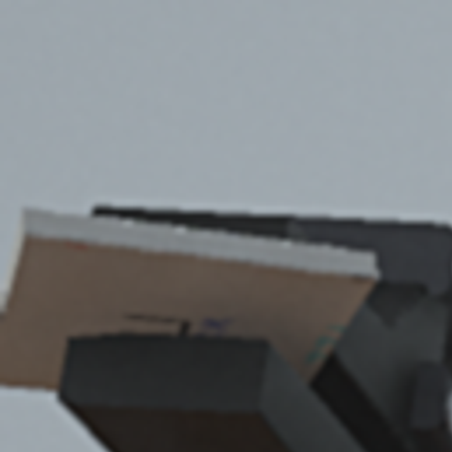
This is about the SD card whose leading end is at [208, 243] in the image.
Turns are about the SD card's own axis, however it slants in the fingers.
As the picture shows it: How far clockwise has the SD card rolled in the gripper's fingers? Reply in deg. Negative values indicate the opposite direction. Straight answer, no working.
-10
